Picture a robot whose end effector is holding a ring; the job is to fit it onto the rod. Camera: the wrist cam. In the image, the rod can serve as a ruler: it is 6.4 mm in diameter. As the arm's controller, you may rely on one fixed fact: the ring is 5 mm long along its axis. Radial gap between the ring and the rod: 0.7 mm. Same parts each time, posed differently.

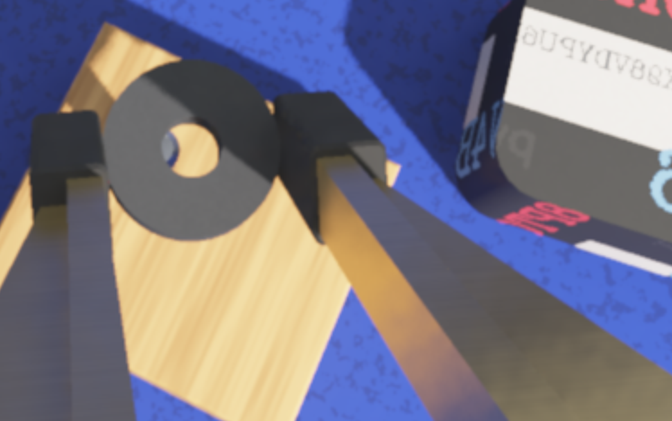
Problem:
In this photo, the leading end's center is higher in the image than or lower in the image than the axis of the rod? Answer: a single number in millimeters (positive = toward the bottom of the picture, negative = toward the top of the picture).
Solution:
0.7
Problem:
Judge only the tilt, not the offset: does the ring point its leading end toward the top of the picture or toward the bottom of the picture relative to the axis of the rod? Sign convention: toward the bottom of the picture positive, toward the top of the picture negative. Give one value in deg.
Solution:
0
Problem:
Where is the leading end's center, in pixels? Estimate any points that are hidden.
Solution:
[188, 153]
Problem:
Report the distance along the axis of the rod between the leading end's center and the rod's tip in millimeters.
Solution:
Can't tell exactly when looking along the axis: probably 0 to 12 mm. A side view would help.

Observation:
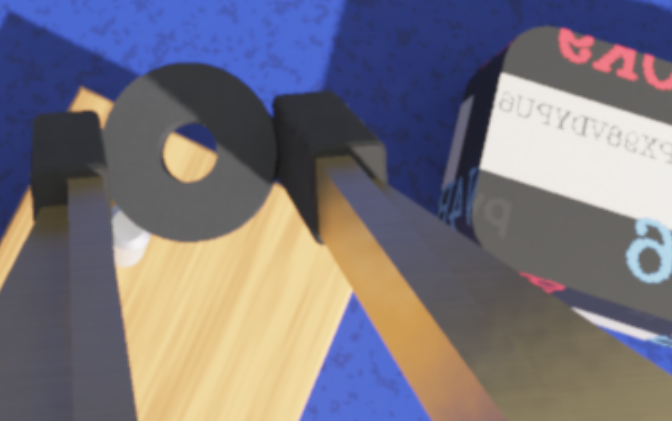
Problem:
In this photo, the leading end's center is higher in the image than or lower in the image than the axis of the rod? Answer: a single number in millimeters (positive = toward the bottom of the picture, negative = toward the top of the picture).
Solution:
-9.1
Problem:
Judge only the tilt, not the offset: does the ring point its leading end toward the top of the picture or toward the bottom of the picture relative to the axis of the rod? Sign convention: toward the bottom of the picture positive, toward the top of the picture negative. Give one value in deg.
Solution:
-7
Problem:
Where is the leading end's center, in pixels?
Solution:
[193, 153]
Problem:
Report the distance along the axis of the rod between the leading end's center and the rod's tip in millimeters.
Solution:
Can't tell exactly when looking along the axis: probably 0 to 15 mm. A side view would help.

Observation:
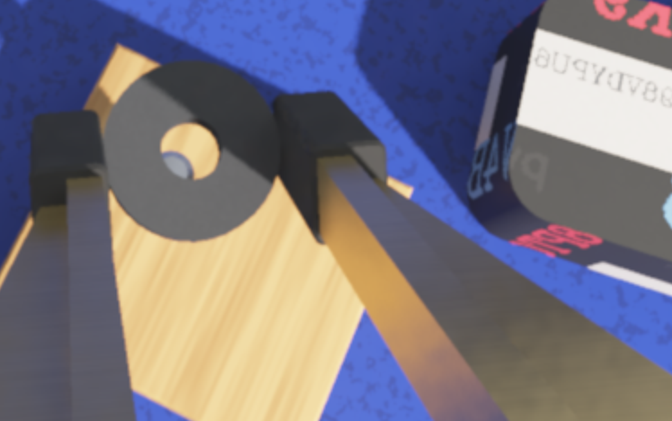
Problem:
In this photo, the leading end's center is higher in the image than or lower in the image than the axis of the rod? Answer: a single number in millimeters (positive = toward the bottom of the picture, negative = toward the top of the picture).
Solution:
-2.4
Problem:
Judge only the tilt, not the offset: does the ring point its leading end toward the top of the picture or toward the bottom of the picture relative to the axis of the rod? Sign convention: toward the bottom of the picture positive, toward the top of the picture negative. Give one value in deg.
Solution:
-3
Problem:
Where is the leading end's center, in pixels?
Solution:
[188, 153]
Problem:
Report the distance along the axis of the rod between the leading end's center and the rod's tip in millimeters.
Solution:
Can't tell exactly when looking along the axis: probably 0 to 13 mm. A side view would help.

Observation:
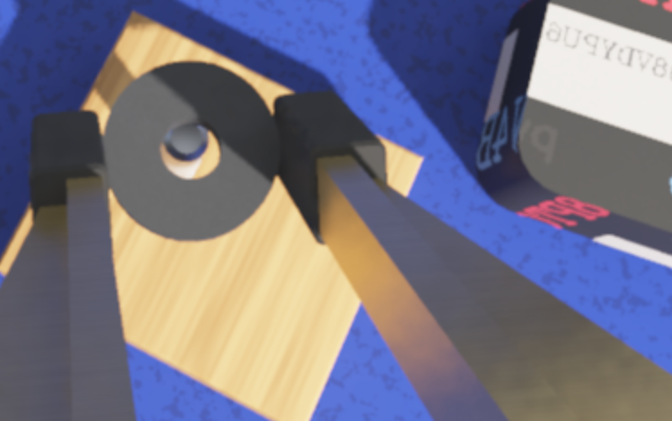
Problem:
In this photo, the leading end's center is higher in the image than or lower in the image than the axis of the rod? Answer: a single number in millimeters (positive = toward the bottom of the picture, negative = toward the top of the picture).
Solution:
2.5
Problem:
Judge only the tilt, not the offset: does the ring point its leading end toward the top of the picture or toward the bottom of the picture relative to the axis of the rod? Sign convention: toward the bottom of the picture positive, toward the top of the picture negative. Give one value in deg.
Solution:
-1
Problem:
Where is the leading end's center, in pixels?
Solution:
[189, 153]
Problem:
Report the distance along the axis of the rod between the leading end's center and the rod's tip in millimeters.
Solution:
Can't tell exactly when looking along the axis: probably 0 to 14 mm. A side view would help.

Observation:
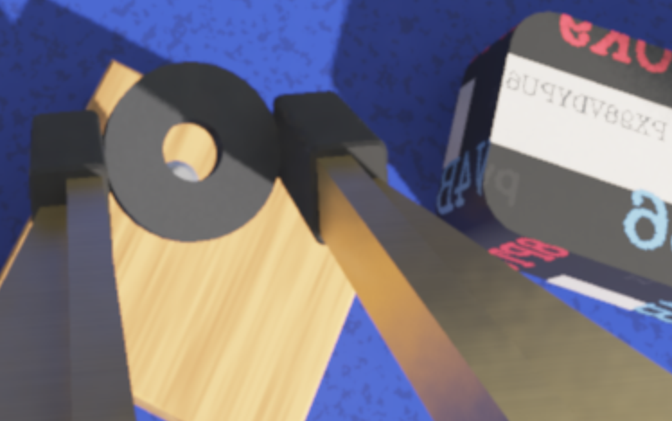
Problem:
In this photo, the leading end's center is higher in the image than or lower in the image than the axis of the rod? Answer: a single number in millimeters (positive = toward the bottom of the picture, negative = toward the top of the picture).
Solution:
-2.0
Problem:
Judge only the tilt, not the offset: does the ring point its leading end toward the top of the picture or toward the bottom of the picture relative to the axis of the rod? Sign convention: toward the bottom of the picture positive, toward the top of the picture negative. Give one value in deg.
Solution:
-7
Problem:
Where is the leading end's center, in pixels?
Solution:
[186, 153]
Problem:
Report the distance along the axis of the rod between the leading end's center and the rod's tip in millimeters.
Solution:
Can't tell exactly when looking along the axis: probably 2 to 21 mm. A side view would help.

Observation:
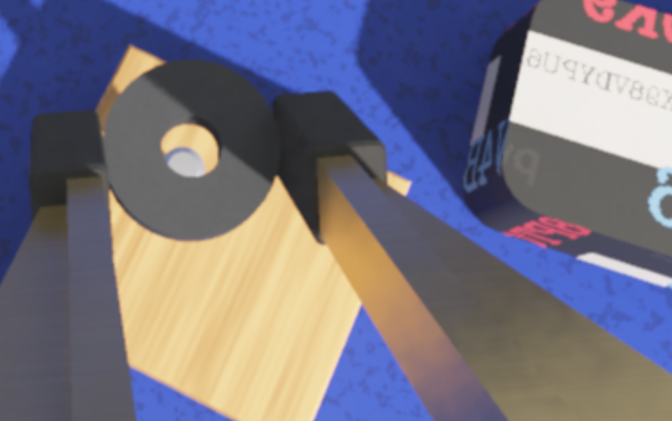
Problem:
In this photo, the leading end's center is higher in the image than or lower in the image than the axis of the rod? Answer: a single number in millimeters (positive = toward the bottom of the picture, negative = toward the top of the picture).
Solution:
0.0
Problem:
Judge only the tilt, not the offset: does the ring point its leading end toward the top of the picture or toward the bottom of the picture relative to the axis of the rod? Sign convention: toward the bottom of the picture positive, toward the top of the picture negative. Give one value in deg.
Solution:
0
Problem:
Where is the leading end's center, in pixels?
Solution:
[188, 153]
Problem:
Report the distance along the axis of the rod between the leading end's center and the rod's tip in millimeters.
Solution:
Can't tell exactly when looking along the axis: probably 4 to 23 mm. A side view would help.
